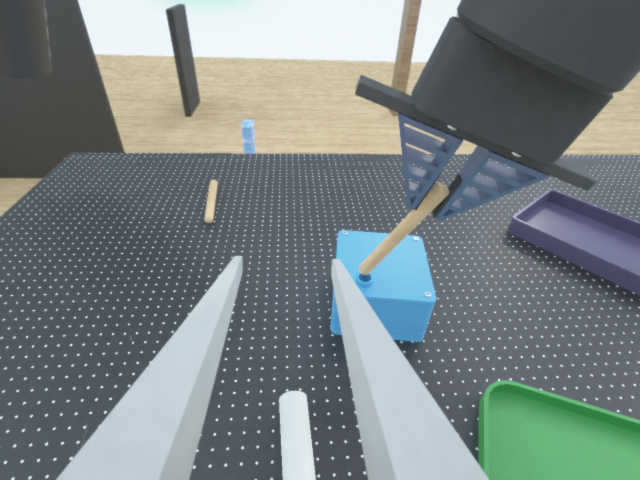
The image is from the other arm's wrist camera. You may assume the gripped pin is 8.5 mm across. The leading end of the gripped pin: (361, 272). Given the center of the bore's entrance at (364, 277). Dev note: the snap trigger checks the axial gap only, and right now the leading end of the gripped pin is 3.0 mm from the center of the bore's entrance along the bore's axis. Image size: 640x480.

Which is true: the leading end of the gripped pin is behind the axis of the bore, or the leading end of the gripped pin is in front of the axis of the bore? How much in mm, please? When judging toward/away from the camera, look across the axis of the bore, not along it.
Behind, 1.1 mm
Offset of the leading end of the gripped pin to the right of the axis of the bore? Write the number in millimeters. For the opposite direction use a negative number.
-2.6
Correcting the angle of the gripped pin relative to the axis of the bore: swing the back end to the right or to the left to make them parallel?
Left
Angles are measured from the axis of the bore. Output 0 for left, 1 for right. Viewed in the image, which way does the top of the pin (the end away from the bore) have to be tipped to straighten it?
0
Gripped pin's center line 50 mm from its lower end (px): (408, 223)
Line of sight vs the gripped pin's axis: 55°
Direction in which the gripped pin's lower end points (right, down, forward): [-0.50, 0.64, 0.59]
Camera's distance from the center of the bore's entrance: 25.2 cm
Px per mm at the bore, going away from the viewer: 1.0
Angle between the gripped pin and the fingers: 11°
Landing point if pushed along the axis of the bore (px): (361, 275)
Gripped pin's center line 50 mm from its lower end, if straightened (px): (370, 210)
